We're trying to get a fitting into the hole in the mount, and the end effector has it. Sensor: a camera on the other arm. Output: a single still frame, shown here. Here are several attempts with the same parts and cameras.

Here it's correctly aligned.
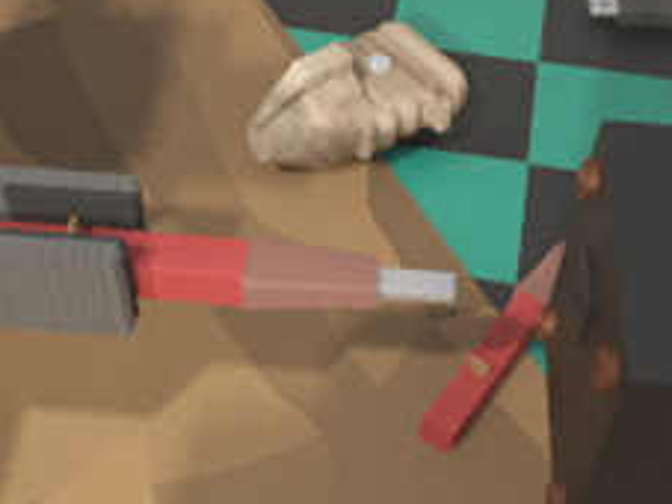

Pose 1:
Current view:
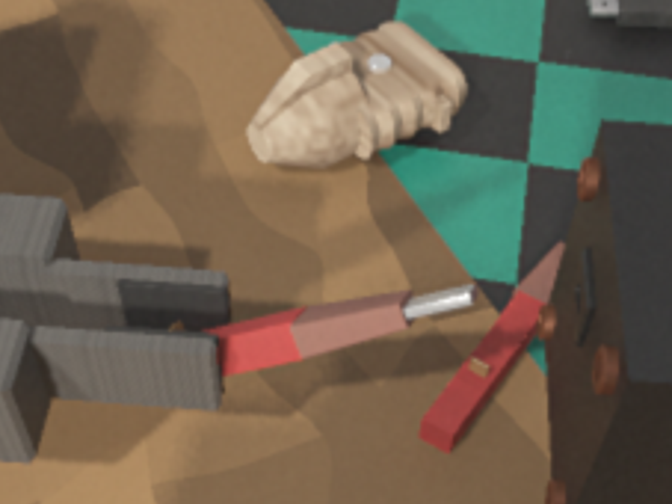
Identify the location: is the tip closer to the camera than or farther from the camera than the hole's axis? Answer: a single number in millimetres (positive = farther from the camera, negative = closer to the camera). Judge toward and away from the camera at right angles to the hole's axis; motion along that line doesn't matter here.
+9
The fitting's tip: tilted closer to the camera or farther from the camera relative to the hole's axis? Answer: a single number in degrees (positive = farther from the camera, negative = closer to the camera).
-25
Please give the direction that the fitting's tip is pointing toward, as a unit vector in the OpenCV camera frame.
[0.88, -0.15, -0.45]
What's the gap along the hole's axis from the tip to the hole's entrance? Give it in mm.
13 mm

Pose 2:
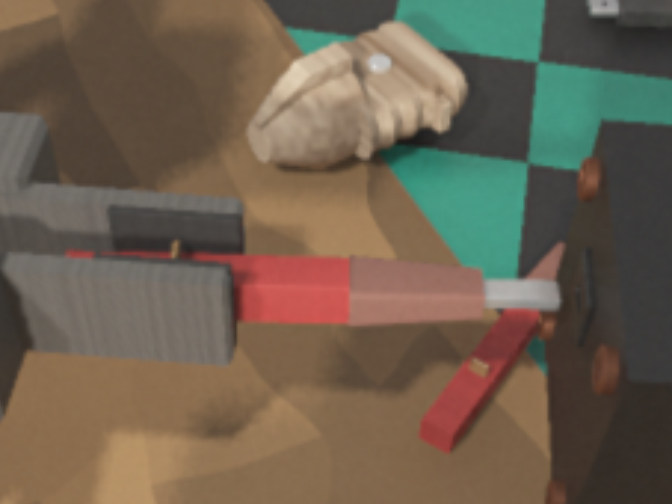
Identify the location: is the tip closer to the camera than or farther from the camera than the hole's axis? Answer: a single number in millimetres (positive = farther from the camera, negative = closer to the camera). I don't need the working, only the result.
0
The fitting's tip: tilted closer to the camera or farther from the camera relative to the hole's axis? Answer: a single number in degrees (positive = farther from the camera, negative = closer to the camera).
+2
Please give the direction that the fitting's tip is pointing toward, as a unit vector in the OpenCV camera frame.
[1.00, 0.02, 0.02]
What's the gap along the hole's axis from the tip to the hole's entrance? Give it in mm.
3 mm

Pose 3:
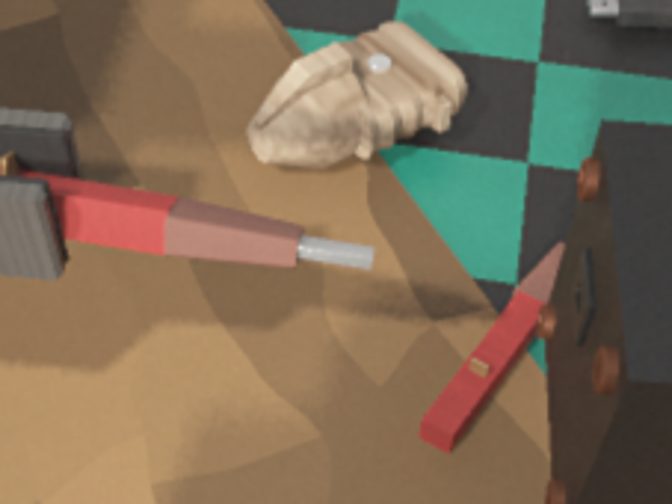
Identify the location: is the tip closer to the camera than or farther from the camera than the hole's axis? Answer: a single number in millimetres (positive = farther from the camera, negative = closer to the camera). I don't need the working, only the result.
+4
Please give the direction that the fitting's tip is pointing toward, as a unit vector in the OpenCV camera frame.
[0.99, 0.16, 0.00]
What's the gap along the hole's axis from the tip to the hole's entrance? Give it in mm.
27 mm

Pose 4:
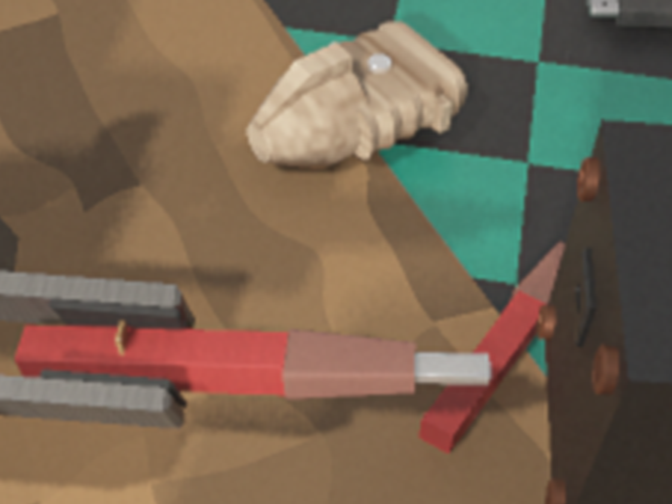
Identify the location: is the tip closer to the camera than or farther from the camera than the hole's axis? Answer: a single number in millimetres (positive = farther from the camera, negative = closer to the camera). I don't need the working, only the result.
+3
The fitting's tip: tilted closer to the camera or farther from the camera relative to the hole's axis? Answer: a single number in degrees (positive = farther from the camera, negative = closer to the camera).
-3
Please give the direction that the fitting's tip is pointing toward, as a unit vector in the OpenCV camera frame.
[1.00, 0.03, -0.07]
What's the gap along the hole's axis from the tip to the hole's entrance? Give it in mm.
11 mm

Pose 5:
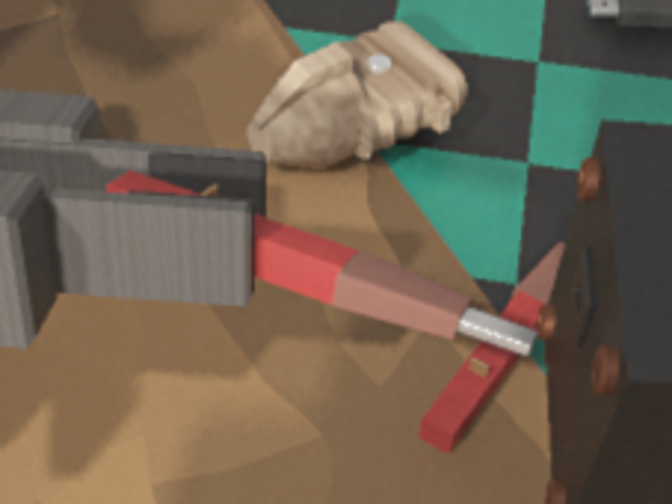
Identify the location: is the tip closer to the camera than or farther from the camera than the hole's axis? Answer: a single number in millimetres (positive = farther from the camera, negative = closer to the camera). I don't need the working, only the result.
+2
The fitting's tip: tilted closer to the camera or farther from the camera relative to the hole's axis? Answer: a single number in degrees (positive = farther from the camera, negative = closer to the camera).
-14
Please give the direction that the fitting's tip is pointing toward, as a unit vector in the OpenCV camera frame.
[0.91, 0.35, -0.21]
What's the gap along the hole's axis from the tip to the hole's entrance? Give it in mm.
5 mm

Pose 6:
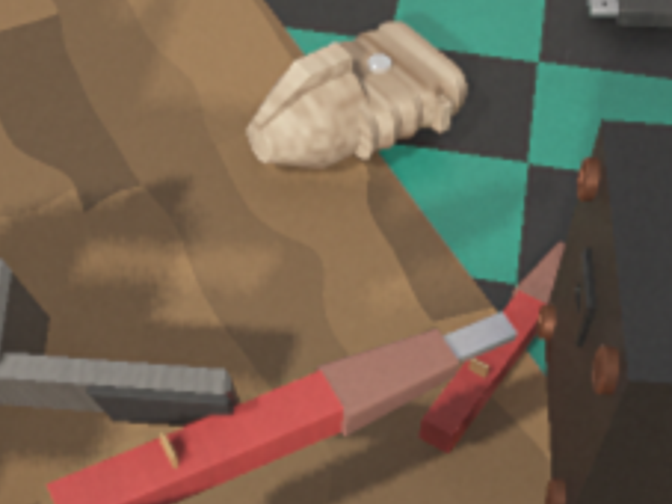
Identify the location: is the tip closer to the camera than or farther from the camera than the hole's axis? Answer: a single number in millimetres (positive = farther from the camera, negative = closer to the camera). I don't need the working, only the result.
+5
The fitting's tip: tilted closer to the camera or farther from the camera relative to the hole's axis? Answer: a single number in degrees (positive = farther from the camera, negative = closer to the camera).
+21
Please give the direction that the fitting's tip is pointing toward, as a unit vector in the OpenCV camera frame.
[0.88, -0.39, 0.27]
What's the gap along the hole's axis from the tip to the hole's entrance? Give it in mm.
8 mm

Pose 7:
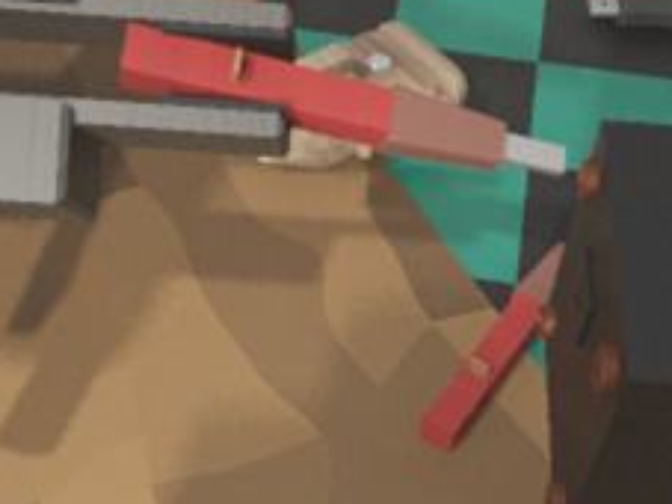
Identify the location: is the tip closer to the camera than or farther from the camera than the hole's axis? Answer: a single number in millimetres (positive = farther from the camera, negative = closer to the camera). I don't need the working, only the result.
+21
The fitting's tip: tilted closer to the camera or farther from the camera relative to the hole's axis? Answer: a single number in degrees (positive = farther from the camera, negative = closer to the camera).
+13
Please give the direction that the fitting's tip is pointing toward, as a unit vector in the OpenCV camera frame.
[0.96, 0.16, 0.23]
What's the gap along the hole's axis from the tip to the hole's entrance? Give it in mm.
0 mm
